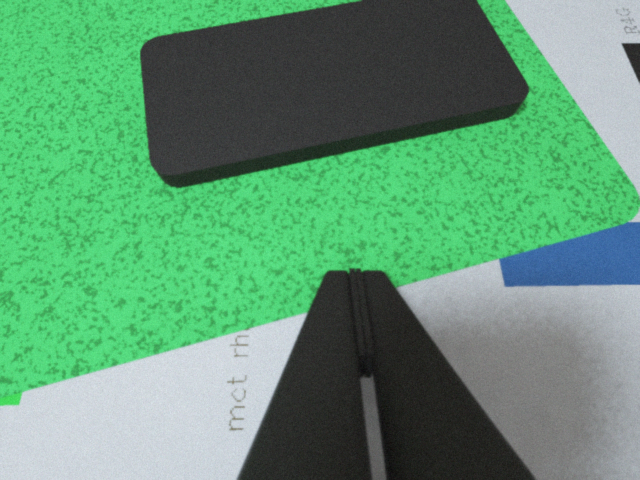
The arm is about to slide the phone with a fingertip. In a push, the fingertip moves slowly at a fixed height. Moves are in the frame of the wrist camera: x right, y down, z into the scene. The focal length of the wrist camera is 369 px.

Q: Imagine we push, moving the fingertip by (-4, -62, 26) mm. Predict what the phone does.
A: It slides along with almost no turn.
